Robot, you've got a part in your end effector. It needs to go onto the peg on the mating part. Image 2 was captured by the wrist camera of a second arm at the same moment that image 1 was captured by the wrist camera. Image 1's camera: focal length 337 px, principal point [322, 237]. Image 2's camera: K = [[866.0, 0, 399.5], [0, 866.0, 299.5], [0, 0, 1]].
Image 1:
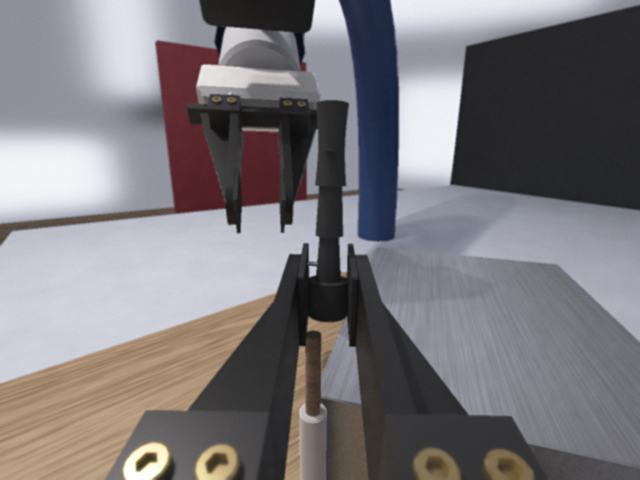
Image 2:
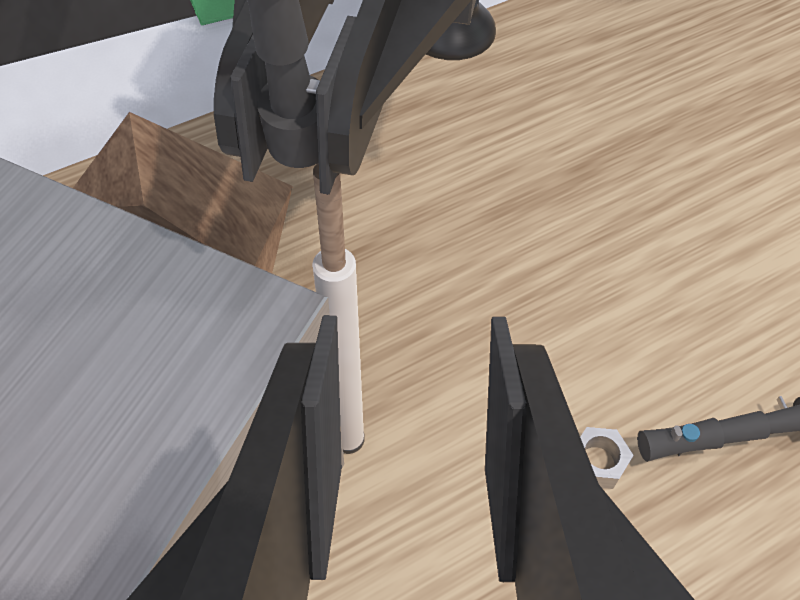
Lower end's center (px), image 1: [327, 314]
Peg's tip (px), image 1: [313, 334]
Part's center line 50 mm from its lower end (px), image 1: [331, 153]
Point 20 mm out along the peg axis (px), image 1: [313, 277]
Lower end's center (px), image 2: [301, 141]
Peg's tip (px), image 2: [326, 170]
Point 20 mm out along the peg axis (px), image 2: [320, 93]
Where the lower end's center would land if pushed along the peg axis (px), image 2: [304, 167]
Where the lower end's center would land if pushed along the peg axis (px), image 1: [327, 334]
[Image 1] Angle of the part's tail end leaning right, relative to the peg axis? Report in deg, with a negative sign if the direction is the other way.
1
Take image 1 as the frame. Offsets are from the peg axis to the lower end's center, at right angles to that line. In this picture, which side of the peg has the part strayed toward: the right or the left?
It has strayed toward the right.
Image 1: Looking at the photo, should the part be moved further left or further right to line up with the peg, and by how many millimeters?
Further left, 4 mm
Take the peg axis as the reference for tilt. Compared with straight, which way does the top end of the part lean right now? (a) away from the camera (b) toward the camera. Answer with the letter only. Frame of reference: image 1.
a
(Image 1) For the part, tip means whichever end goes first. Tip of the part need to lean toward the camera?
No
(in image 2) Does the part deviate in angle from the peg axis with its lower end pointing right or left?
Right
